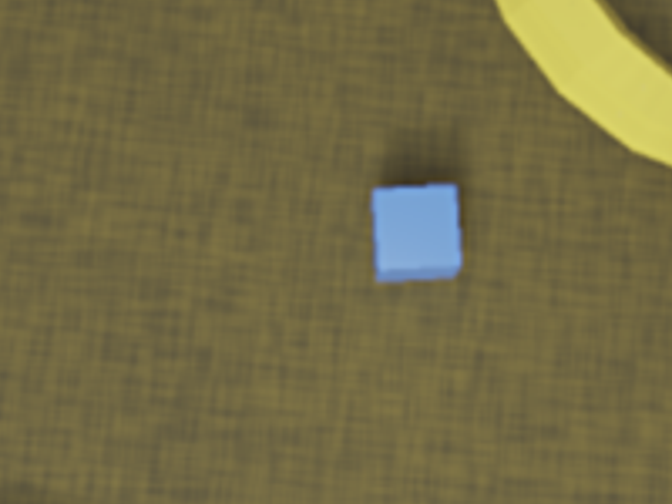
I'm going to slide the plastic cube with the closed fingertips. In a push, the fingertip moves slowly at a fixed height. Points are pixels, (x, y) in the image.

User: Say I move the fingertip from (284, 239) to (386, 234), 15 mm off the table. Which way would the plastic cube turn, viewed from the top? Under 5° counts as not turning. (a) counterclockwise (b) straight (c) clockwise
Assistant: b
